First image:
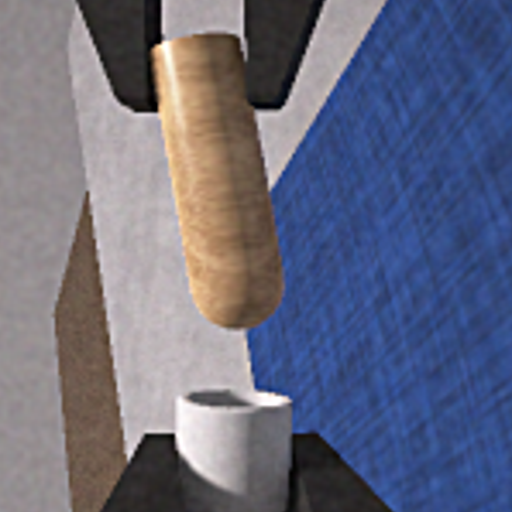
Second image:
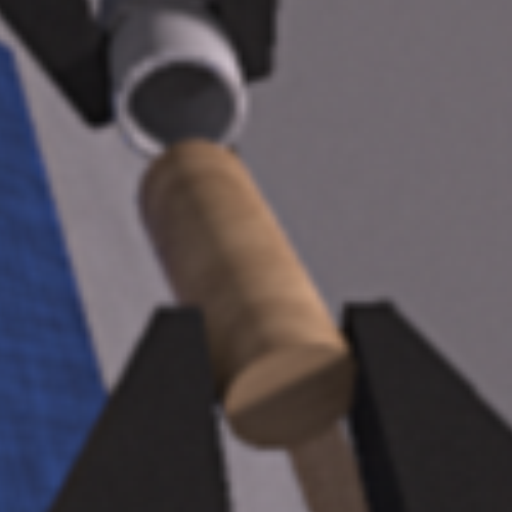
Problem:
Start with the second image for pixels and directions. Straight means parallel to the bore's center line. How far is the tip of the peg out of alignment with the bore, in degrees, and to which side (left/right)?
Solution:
10 degrees, left
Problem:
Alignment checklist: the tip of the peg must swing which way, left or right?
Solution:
right
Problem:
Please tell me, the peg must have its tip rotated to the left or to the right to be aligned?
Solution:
To the right.
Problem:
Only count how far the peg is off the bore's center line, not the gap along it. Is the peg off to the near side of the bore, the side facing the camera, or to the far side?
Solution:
far
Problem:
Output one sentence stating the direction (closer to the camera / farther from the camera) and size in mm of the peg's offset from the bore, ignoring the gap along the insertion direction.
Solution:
The peg is 2.8 mm farther from the camera.
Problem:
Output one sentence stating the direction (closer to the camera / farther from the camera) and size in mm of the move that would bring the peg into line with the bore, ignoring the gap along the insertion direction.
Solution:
Move it 2.8 mm closer to the camera.
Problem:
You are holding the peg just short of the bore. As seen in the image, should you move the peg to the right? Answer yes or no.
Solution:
Yes
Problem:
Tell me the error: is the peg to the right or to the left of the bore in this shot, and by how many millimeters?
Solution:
To the left, 1.3 millimeters
